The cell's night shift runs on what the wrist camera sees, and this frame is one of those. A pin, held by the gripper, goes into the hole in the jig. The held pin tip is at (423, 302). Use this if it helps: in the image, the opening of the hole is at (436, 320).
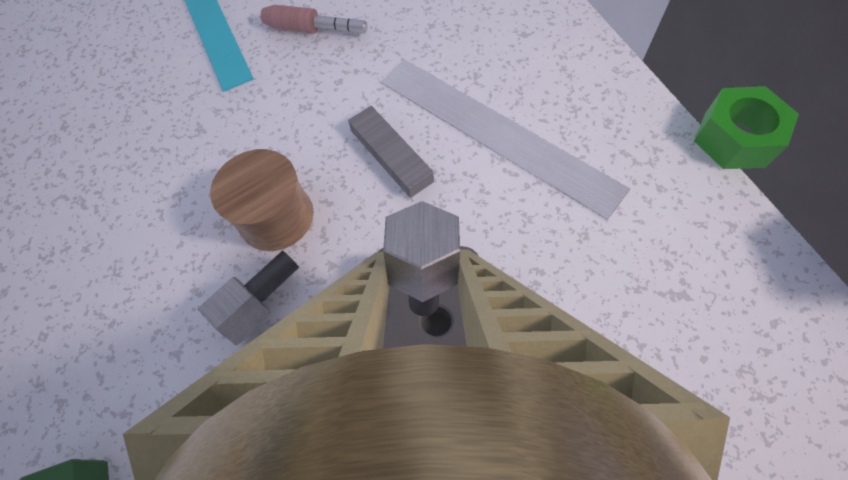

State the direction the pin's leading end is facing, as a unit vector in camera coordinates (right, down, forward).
[0.01, 0.60, 0.80]

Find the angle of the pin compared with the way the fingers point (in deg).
55

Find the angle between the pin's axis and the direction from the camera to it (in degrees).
30

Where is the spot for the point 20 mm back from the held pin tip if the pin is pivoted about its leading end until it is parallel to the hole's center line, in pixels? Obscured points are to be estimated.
(419, 282)

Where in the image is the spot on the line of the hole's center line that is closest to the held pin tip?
(433, 304)

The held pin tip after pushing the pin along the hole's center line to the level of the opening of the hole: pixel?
(426, 318)

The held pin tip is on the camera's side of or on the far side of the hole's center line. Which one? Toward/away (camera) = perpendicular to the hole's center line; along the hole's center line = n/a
Far side

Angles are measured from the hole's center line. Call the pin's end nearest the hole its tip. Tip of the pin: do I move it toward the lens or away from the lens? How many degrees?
Away from the lens, 11°

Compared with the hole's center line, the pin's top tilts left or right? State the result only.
Right
